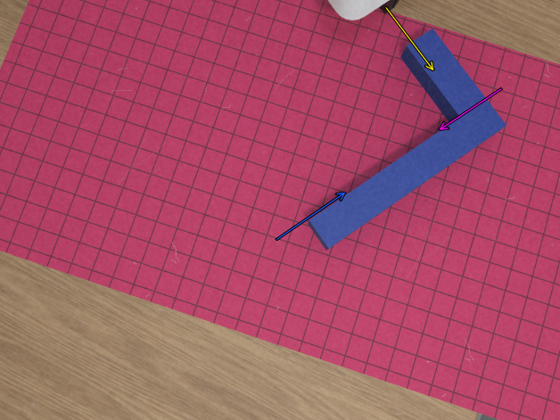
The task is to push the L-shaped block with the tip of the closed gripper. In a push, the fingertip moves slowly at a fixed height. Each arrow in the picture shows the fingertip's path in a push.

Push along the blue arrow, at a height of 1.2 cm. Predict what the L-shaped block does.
It slides along with almost no turn.
